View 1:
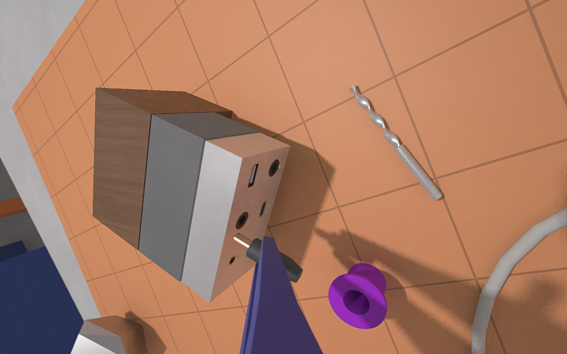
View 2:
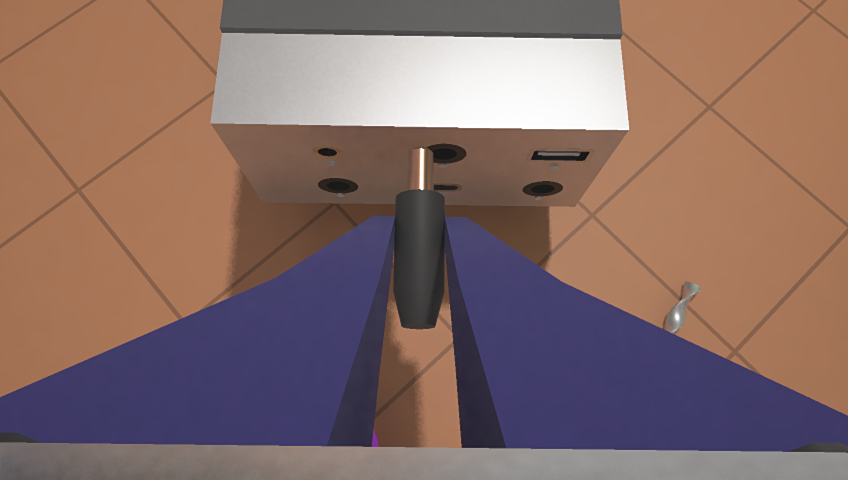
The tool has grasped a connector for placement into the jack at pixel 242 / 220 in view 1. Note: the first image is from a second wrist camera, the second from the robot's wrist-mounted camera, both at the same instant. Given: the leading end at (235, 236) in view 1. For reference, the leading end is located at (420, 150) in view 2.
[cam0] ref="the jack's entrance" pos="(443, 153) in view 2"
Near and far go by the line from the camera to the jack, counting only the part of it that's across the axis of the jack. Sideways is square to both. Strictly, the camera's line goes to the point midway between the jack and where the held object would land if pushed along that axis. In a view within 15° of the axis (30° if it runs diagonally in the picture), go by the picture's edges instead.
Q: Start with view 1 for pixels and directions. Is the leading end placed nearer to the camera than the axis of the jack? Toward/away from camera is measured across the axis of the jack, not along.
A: Yes
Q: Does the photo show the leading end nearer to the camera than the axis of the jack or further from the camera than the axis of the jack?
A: Nearer
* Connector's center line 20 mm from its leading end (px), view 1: (267, 256)
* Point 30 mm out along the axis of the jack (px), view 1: (290, 248)
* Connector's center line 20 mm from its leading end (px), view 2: (419, 239)
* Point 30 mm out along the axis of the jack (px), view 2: (443, 281)
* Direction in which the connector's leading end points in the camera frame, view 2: [0.01, -0.95, 0.30]
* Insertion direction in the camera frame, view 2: [0.01, -0.95, 0.30]
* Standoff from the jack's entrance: 3.0 mm
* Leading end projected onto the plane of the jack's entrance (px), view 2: (421, 138)
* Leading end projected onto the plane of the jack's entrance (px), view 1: (230, 234)
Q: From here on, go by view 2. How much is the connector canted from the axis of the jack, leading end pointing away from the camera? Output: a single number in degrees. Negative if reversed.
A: 0.0
